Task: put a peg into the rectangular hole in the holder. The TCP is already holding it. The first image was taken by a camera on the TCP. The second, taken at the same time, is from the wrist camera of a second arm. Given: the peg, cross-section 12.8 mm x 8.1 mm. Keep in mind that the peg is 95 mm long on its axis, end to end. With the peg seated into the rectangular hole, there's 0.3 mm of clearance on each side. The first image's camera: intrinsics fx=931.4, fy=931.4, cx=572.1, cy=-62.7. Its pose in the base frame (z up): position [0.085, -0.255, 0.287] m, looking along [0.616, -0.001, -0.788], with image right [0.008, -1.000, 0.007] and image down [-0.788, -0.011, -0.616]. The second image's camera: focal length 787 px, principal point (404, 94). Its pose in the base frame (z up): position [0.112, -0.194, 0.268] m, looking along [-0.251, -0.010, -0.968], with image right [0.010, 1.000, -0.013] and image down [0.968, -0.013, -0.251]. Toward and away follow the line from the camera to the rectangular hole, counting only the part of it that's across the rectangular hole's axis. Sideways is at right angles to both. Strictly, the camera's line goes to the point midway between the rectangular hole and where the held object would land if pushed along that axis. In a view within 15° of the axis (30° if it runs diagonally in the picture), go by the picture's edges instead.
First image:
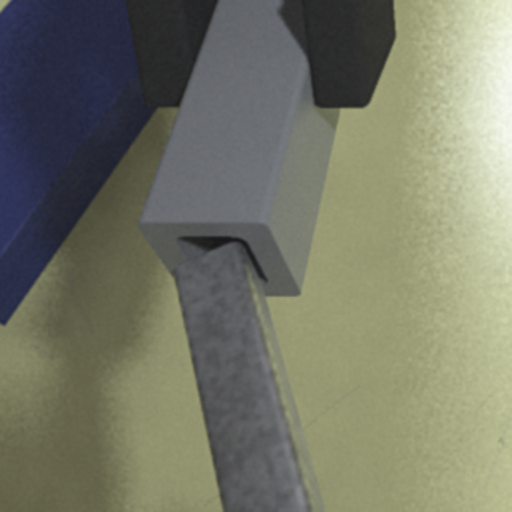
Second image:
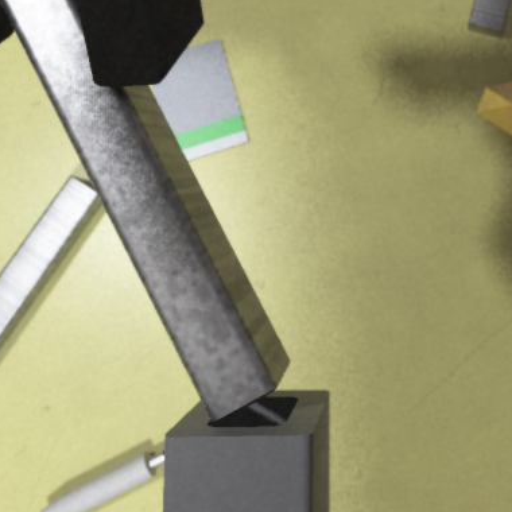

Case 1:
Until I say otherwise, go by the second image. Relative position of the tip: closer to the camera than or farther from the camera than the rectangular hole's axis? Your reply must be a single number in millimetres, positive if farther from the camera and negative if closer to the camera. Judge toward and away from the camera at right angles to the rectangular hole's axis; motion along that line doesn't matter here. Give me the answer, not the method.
-0.1
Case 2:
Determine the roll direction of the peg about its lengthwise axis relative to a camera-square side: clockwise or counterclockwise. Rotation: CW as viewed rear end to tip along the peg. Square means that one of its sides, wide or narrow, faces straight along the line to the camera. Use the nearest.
clockwise
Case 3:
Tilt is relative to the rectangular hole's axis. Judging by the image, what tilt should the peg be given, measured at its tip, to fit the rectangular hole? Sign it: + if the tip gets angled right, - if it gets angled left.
-28°
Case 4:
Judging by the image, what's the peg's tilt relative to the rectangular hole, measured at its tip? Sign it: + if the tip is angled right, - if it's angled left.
28°
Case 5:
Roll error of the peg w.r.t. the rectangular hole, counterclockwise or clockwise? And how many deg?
1° clockwise
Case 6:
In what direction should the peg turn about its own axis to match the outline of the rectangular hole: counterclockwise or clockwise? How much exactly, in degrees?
1° counterclockwise
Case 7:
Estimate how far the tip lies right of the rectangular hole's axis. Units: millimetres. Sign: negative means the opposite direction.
-0.1
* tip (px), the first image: (219, 277)
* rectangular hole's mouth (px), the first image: (223, 261)
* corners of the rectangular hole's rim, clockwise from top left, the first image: (172, 236), (244, 236), (270, 285), (204, 284)
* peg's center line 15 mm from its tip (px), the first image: (246, 389)
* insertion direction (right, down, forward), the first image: [0.01, -0.71, 0.70]
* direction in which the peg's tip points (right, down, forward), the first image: [-0.46, -0.59, 0.66]
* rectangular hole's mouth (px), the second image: (255, 410)
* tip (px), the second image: (254, 391)
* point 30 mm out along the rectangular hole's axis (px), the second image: (258, 152)
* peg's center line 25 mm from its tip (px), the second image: (157, 201)
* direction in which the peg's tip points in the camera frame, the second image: [0.47, 0.88, -0.07]
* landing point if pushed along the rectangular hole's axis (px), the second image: (254, 411)
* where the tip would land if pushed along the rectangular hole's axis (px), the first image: (223, 261)
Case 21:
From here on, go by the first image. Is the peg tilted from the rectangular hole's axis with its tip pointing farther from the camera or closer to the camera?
farther
